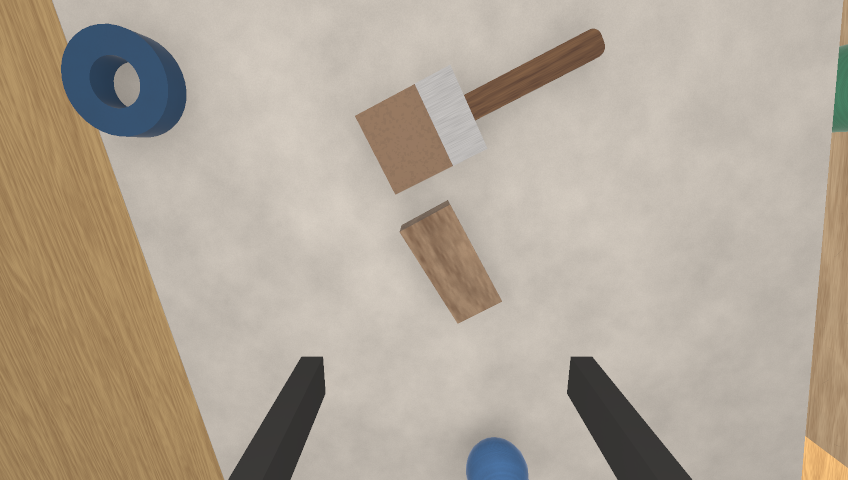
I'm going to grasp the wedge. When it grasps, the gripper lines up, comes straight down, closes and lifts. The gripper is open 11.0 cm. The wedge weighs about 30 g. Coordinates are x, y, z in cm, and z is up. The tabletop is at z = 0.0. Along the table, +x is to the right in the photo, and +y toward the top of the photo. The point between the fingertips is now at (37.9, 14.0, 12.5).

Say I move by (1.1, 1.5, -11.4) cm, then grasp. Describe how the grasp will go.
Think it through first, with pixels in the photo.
Open fingertips: (378, 266) and (526, 266)
Their height above the table: 1.1 cm
Way in: clear.
The fingers overlap it by 0.8 cm from their tips.
They meet a corner or a slope.
That's too steep for friction to hold.
Answer: It slips out of the fingers as they lift.
